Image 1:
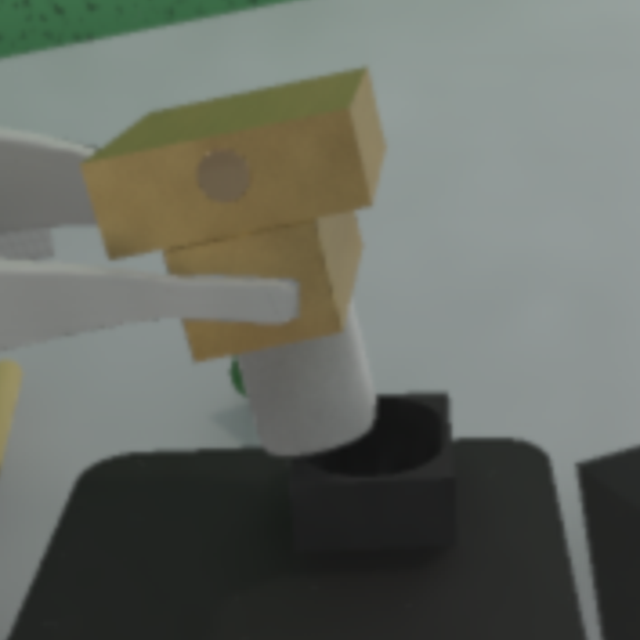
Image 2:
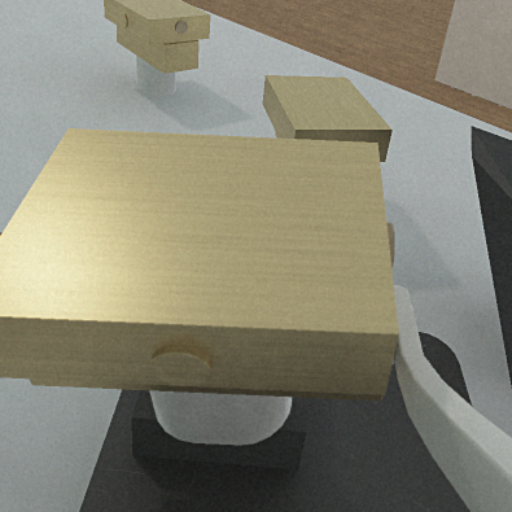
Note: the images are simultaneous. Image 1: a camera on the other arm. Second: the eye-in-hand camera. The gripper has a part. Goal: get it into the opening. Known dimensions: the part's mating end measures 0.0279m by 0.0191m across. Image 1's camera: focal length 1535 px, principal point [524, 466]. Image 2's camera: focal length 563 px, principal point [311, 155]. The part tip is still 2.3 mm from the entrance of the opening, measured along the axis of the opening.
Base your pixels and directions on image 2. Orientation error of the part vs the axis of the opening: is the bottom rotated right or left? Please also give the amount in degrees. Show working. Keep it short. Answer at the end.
Bottom at [224, 398]
50 mm back along its center line: [205, 225]
If it were straight, that would be at [243, 192]
The difference has a component of 33.6 px left
At about 6.47 px/mm, that's 33.6 / 6.47 = 5.2 mm
Its top leans asin(5.2 / 50) = 6° that way, so its bottom points right
Final answer: Right, 6°

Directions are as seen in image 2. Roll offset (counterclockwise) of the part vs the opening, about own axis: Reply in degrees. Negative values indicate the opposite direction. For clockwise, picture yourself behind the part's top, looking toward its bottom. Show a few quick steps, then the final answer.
Across its bottom, its midline runs from [160, 395] to [288, 401]
Matched to the opening, that would run from [160, 396] to [288, 400]
So it's rolled about 1° clockwise
Final answer: -1

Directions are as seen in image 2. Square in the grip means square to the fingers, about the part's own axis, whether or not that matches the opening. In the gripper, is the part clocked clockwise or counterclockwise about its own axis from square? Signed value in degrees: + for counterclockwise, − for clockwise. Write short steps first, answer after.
Across its bottom, its midline runs from [160, 395] to [288, 401]
Square in the fingers, that would run from [160, 396] to [288, 401]
So it's rolled about 0°
Final answer: 0

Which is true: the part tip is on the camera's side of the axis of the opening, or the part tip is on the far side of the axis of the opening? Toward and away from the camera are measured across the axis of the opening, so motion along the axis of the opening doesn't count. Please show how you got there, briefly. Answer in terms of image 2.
Image 2: bottom at [224, 398], opening at [228, 371]
Image 1: bottom at [320, 425], opening at [374, 435]
Let g be the gap along the axis, d the offset away from image 2's camera, and s the offset to the right in image 2
s ≈ -0.3 mm
In image 2 it looks -5.2 mm out along the axis: 0.65 g + 0.76 d = -5.2
In image 1 it looks 2.2 mm out along the axis: 0.91 g - 0.41 s = 2.2
Solving: g = 2.3 mm, d = -8.8 mm
Final answer: Camera's side

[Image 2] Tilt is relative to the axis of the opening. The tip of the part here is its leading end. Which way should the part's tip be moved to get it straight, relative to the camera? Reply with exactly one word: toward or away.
toward

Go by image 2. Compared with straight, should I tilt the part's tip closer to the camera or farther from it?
Closer to the camera.
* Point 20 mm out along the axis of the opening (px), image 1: [367, 323]
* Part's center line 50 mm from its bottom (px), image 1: [243, 127]
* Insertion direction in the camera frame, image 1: [0.01, 0.90, 0.44]
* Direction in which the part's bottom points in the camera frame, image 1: [0.19, 0.92, 0.35]
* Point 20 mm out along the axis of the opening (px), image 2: [234, 303]
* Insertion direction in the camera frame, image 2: [-0.13, 0.87, 0.47]
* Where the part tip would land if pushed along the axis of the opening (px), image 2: [223, 406]
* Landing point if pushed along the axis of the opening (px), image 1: [321, 437]
